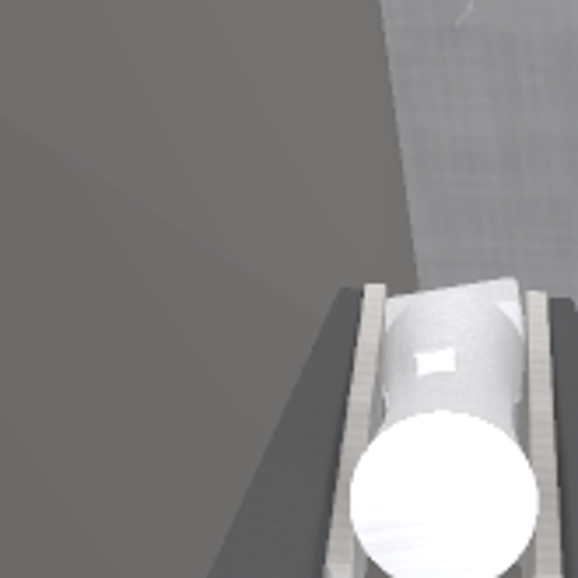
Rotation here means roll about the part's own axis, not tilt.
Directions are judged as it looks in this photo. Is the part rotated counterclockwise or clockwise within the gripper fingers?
Counterclockwise

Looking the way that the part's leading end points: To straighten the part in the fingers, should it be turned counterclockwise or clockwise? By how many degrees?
12 degrees clockwise

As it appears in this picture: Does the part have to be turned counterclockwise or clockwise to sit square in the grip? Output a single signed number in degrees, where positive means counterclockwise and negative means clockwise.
-12
